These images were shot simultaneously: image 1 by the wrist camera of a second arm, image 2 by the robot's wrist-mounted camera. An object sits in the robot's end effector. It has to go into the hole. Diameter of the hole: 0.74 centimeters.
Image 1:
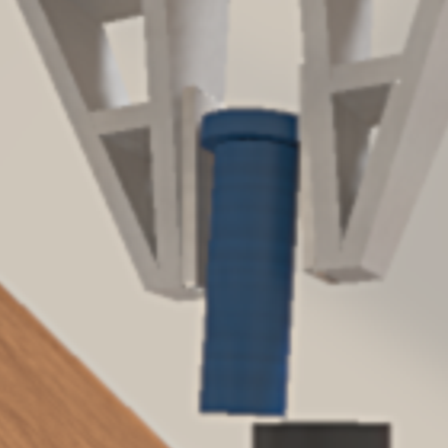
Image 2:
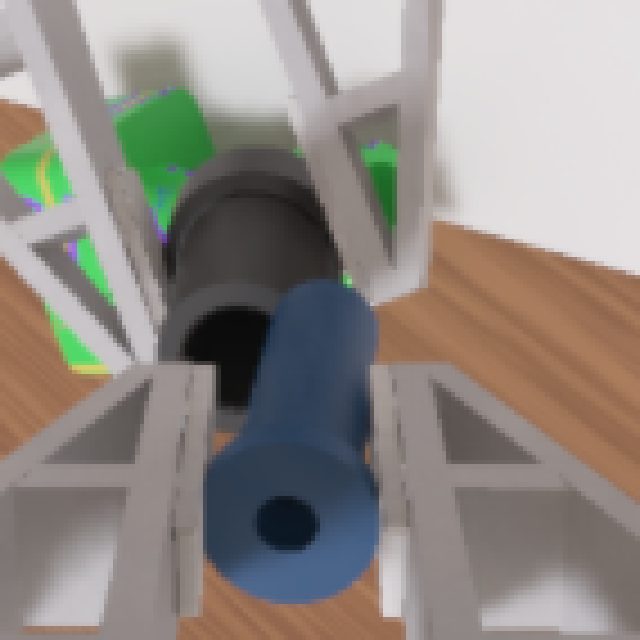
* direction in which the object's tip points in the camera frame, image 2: [0.11, -0.30, 0.95]
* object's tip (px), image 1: [242, 415]
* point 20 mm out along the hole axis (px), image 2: [213, 528]
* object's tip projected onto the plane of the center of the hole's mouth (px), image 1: [242, 423]
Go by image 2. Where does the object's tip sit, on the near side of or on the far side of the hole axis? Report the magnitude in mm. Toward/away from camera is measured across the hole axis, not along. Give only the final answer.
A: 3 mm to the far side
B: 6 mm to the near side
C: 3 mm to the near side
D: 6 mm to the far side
C
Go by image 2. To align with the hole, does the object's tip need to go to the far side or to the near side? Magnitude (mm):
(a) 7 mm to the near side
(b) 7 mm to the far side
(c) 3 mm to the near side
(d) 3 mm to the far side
d
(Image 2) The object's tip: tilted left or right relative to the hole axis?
right
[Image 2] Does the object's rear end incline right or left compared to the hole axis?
left
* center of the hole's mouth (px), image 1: [321, 423]
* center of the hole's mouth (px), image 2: [239, 359]
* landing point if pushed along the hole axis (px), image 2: [325, 325]
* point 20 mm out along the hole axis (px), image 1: [321, 175]
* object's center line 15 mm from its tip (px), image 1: [253, 227]
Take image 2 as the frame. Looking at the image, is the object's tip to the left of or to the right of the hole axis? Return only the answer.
right
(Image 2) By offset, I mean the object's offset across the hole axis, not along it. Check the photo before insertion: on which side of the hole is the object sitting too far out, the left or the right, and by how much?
The right, 5 mm
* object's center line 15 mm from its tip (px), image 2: [302, 443]
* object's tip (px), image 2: [325, 329]
